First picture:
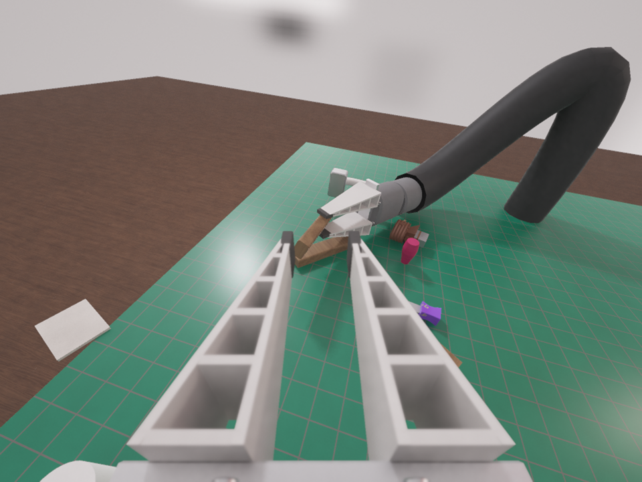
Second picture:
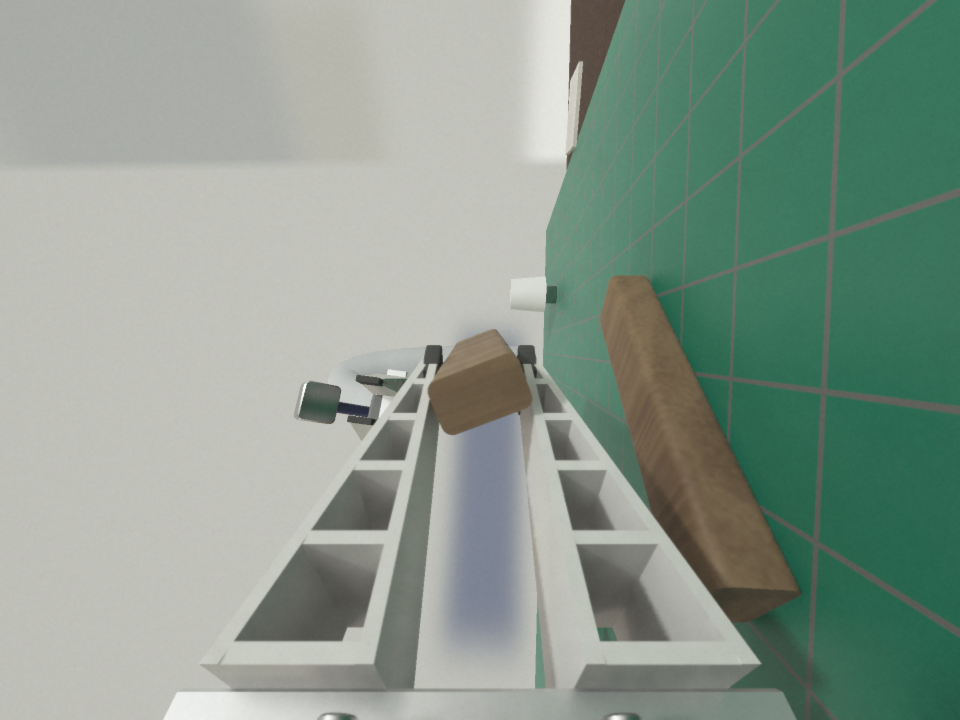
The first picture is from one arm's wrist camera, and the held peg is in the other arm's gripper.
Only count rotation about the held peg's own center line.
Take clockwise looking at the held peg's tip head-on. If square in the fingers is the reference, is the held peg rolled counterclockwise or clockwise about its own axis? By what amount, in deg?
Clockwise, 21 degrees
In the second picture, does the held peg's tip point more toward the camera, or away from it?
Away
